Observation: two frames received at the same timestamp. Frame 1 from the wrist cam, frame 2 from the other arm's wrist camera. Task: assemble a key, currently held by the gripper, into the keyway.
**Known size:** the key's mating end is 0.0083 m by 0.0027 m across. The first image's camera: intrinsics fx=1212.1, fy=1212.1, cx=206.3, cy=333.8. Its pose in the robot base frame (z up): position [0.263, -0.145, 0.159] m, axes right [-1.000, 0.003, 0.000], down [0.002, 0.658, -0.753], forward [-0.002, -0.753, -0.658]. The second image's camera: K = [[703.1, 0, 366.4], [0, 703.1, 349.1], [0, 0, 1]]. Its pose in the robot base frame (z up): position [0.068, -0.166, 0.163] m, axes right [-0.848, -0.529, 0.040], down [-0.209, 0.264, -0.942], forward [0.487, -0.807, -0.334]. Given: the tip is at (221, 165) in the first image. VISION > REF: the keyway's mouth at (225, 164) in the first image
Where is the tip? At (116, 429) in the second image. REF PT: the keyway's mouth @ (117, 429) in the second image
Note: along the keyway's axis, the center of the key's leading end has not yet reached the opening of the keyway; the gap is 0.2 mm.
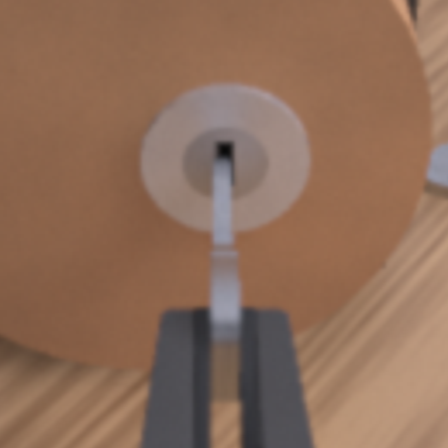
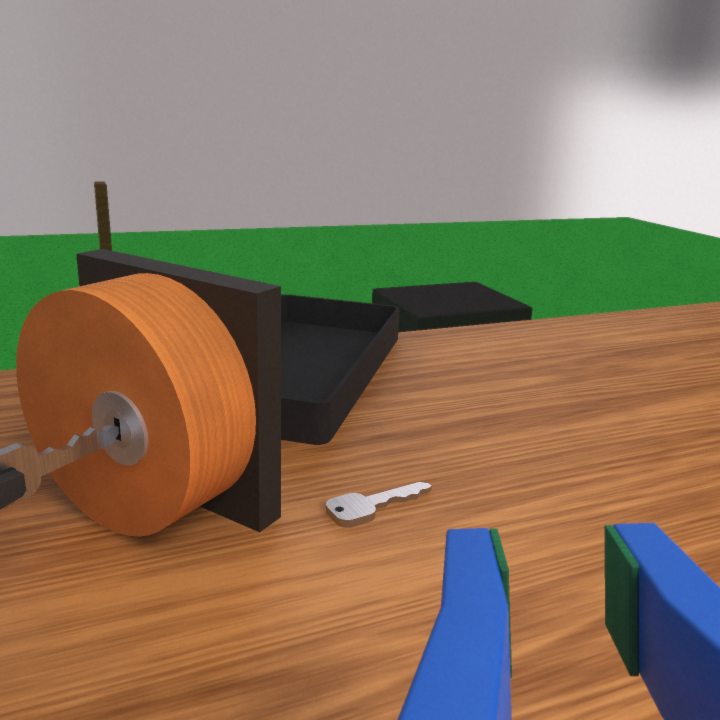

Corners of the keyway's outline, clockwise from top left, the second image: (113, 417), (119, 419), (121, 441), (115, 439)
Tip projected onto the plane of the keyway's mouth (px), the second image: (116, 428)

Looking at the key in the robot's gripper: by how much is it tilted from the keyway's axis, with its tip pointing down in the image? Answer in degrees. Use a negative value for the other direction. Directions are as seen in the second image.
0
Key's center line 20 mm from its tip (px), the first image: (222, 238)

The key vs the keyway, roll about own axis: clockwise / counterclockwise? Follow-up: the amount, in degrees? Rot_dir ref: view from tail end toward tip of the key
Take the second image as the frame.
0°
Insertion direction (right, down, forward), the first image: [0.00, -0.66, 0.75]
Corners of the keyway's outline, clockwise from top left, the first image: (215, 141), (235, 141), (234, 186), (215, 186)

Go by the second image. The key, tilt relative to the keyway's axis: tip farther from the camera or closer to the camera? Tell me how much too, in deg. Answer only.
0°

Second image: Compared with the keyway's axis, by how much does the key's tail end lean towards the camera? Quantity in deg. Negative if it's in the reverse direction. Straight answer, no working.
0
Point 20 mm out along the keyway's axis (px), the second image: (68, 450)
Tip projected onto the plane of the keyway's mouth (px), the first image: (221, 164)
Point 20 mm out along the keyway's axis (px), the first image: (227, 236)
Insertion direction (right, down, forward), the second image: [0.53, -0.26, 0.81]

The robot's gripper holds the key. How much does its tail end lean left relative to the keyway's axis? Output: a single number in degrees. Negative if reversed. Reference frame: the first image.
0
